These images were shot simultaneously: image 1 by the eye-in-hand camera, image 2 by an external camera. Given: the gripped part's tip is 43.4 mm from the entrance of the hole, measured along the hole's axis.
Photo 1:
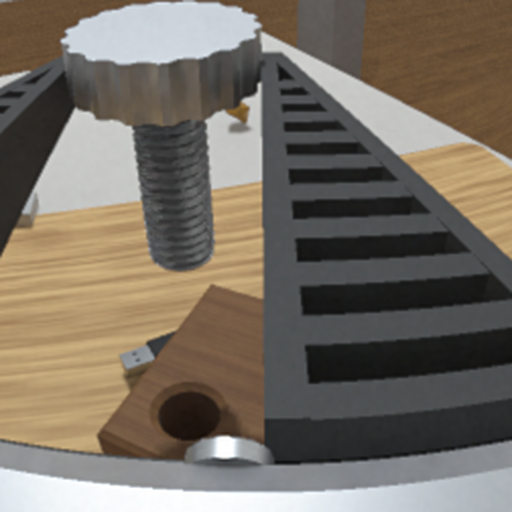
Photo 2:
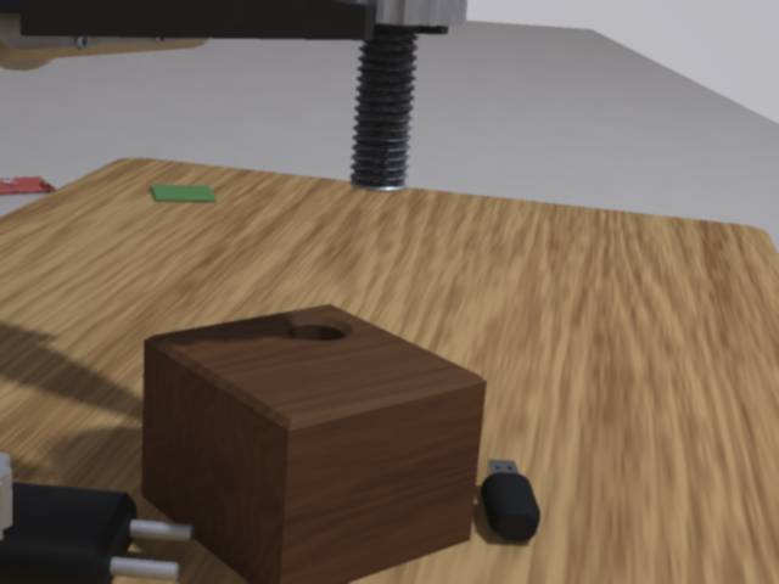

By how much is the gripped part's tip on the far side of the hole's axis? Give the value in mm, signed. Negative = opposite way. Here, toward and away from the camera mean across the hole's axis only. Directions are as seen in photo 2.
-7.7
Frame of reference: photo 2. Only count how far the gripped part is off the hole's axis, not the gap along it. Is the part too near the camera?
Yes
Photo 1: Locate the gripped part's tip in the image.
(182,251)
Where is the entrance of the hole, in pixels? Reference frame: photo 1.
(188,411)
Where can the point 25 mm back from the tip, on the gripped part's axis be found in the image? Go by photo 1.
(172,162)
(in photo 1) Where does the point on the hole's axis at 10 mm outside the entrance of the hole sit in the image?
(185,390)
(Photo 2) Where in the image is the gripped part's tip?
(378,186)
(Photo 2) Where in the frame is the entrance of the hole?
(316,328)
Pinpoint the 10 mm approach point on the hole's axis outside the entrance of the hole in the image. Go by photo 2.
(318,294)
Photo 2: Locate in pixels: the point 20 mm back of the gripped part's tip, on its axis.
(383,111)
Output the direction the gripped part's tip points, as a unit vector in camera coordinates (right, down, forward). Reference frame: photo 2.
[-0.07, 0.96, 0.28]
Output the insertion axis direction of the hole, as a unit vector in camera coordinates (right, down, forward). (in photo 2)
[-0.07, 0.95, 0.30]
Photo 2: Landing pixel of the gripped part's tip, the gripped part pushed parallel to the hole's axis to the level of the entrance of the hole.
(366,340)
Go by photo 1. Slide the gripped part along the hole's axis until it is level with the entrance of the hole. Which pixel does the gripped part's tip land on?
(193,366)
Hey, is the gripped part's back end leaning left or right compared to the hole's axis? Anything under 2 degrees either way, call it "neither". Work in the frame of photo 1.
neither
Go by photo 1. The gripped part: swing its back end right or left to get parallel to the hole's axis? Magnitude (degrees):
1 degree right
